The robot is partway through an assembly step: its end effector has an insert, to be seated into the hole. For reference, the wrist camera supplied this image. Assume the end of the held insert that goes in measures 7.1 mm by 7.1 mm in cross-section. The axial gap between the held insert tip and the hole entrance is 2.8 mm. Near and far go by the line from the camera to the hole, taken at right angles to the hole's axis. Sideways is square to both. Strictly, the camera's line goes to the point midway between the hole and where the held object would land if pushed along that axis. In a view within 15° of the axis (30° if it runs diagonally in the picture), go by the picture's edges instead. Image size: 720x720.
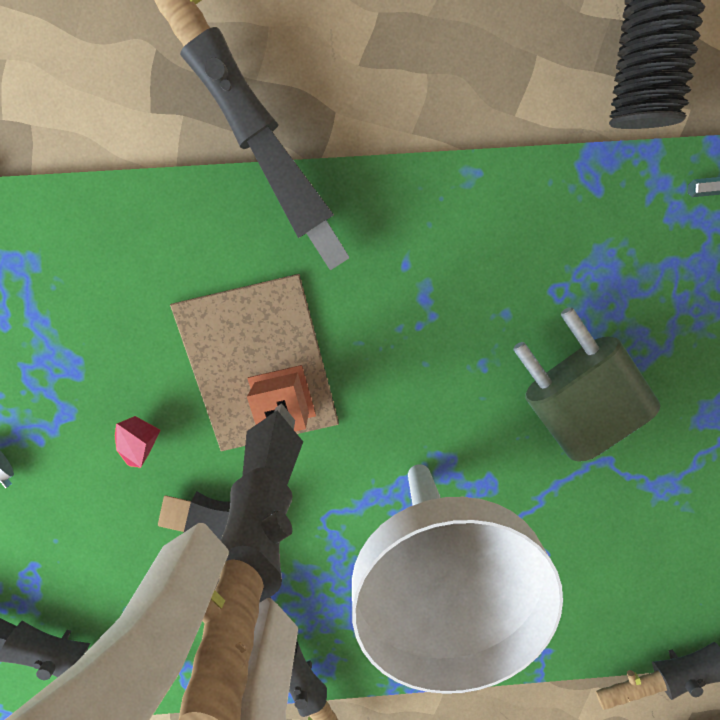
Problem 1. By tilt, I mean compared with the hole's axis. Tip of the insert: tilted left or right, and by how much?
Left by 2°
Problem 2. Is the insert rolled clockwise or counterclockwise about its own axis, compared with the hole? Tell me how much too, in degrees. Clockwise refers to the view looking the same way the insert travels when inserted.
22° counterclockwise
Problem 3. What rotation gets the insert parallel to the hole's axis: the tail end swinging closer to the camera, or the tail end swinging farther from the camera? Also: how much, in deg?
1° closer
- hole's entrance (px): [276, 413]
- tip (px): [279, 417]
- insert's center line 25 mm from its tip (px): [270, 456]
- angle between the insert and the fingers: 4°
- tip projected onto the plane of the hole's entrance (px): [280, 414]
